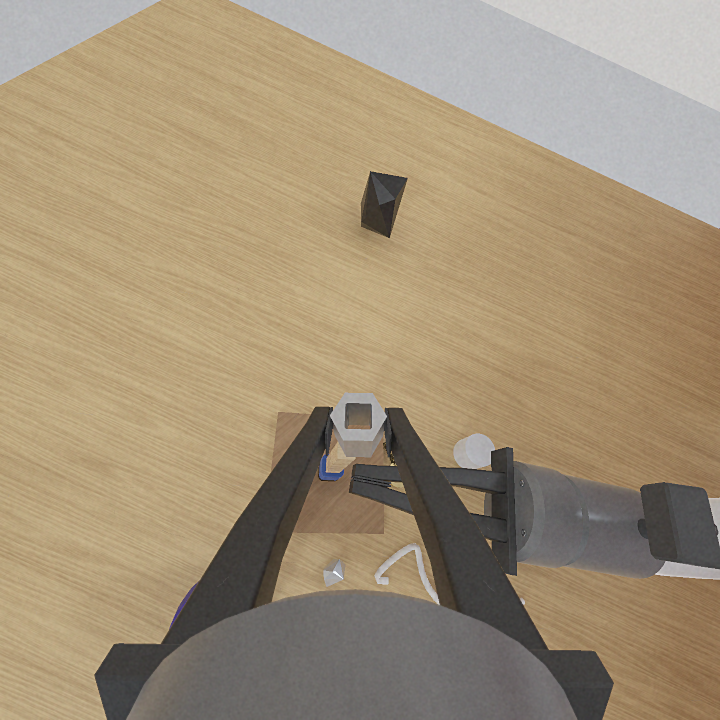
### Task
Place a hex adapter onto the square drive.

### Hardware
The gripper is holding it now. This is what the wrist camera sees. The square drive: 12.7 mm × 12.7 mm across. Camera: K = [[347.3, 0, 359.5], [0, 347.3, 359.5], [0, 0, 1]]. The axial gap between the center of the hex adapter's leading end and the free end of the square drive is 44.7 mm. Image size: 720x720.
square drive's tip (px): (346, 449)
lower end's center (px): (358, 436)
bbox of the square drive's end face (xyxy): [337, 440, 355, 459]
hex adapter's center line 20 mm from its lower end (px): (358, 426)
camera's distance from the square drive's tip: 25.0 cm
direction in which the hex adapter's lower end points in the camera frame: [0.00, 0.46, 0.89]
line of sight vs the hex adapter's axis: 15°
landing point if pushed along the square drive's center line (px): (346, 450)
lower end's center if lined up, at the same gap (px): (358, 435)
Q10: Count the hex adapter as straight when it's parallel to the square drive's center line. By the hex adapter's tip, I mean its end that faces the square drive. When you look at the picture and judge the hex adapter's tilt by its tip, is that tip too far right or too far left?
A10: The tip is too far right.
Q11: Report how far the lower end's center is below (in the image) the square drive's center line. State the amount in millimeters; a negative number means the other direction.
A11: 0.2
